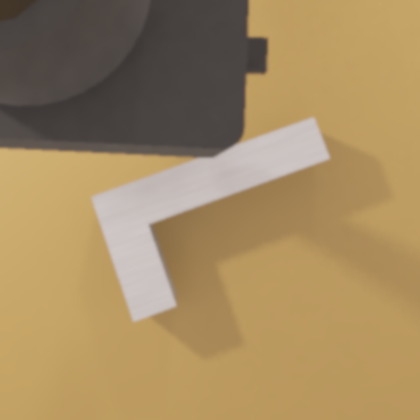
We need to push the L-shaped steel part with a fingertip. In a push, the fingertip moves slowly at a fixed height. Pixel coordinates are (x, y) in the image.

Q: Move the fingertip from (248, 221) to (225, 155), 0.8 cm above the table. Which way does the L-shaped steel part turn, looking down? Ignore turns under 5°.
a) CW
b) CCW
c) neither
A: b
